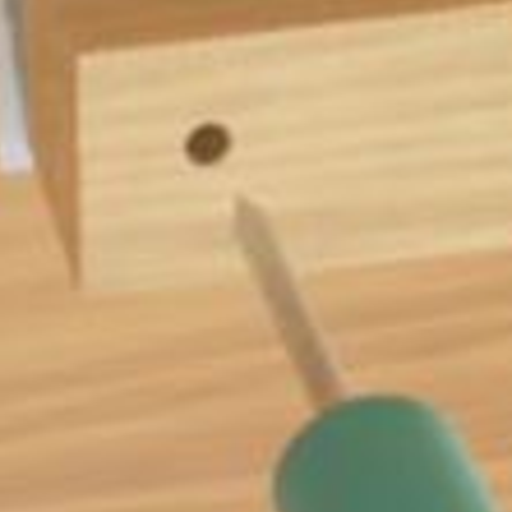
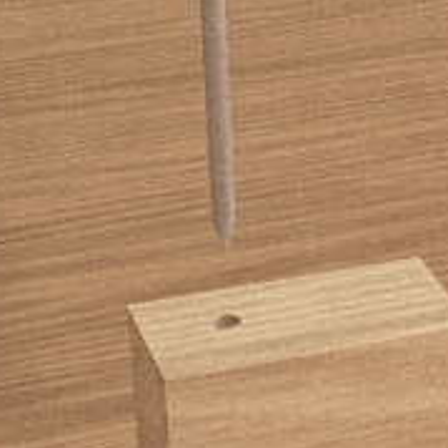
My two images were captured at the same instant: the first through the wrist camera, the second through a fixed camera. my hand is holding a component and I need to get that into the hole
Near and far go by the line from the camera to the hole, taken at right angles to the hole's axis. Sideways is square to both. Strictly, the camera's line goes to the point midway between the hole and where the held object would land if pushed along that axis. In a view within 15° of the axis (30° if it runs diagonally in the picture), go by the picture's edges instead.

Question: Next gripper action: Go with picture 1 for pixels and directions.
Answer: It's lined up and straight, so guide it straight in.
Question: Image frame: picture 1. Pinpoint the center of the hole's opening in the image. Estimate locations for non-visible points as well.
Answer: [208, 144]
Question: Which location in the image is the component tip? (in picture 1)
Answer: [239, 198]
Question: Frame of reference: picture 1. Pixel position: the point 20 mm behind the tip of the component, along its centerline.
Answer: [305, 344]
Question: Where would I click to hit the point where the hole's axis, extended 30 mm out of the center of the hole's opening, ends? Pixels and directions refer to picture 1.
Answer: [304, 358]
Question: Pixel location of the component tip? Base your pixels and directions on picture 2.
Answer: [225, 250]
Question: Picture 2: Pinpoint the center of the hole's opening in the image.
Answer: [225, 321]
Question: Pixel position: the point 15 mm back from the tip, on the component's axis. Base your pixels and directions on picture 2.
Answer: [218, 121]
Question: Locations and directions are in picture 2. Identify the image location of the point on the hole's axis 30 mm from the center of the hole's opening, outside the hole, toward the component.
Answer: [212, 64]
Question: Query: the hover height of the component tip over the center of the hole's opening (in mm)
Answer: 8.5
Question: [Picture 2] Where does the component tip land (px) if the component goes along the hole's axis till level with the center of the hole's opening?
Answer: [228, 320]
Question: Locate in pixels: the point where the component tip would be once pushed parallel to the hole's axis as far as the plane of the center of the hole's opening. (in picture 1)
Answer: [213, 143]
